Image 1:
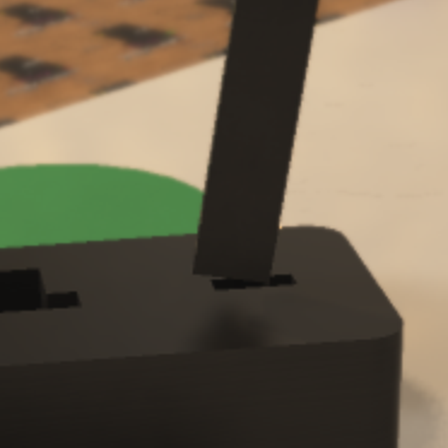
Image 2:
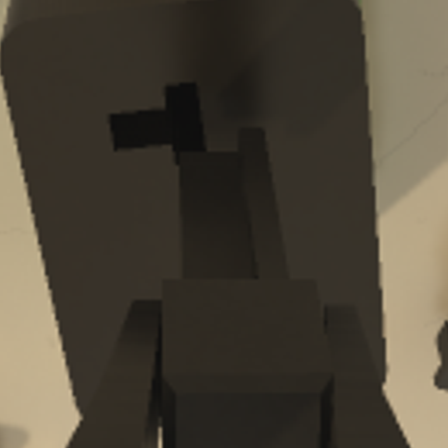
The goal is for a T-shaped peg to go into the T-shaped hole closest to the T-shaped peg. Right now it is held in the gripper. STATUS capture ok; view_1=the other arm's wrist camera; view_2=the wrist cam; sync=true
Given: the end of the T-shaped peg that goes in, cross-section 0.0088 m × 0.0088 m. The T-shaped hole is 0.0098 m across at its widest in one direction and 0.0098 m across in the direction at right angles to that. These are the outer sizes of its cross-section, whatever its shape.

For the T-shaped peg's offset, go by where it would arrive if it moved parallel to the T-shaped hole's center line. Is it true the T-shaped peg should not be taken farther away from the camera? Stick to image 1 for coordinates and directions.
No
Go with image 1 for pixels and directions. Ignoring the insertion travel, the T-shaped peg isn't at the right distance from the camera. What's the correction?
Move it farther from the camera.
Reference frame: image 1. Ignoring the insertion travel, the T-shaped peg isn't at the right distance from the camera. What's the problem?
It's too close to the camera.
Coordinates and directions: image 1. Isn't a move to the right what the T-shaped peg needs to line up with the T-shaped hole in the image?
Yes
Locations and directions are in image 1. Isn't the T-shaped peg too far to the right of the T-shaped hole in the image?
No
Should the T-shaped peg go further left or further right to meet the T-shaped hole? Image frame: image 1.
right
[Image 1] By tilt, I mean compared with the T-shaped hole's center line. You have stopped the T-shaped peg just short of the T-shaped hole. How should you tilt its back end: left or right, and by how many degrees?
Left, 9°
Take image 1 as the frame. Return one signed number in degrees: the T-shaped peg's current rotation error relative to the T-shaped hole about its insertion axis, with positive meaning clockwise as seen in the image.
7
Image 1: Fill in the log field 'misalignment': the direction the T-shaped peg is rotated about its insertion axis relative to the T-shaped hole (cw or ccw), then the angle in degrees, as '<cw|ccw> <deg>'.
cw 7
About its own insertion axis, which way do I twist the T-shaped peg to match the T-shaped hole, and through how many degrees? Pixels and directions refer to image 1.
Counterclockwise, through 7 degrees.
